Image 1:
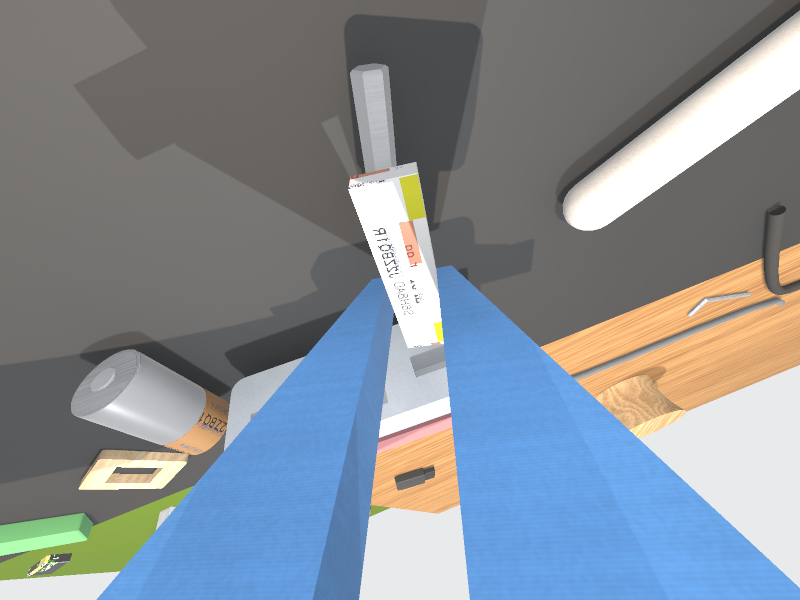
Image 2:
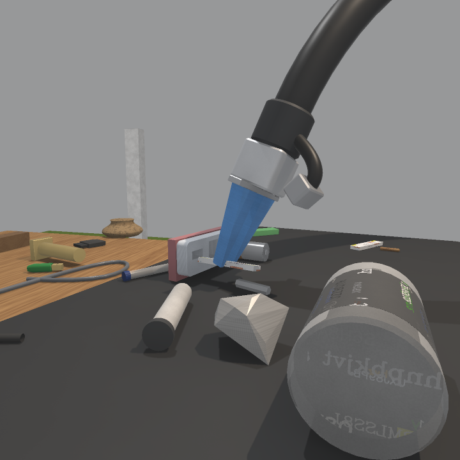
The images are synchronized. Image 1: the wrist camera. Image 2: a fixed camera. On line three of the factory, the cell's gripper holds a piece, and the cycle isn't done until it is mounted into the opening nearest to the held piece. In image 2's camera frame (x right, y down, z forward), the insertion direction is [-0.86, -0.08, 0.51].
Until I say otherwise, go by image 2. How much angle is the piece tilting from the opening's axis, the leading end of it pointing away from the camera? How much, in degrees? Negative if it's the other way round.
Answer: 0
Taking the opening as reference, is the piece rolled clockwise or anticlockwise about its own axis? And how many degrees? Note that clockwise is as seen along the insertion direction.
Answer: 14 degrees clockwise
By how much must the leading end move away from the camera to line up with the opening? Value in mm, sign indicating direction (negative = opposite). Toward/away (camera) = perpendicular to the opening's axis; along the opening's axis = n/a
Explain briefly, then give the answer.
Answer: Image 2: leading end at (202, 259), opening at (197, 254)
Image 1: leading end at (428, 339), opening at (436, 358)
Let g be the gap along the axis, d the offset away from image 2's camera, and s the offset downward in image 2
s ≈ 5.5 mm
In image 2 it looks 6.1 mm out along the axis: 0.81 g + 0.58 d = 6.1
In image 1 it looks -1.4 mm across the axis (right is positive): -0.98 d + 0.19 s = -1.4
Solving: g = 5.7 mm, d = 2.5 mm
Final answer: -2.5
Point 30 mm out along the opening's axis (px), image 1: (424, 313)
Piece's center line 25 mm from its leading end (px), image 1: (417, 299)
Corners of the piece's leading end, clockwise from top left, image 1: (407, 336), (447, 330), (449, 342), (408, 348)
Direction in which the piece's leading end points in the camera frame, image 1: [0.22, 0.64, 0.74]
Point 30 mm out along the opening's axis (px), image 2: (219, 257)
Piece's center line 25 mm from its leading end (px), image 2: (220, 262)
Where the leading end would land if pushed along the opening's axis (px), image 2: (198, 258)
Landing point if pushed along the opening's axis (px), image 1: (430, 347)
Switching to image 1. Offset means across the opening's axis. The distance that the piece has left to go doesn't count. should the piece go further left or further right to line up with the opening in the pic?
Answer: further right
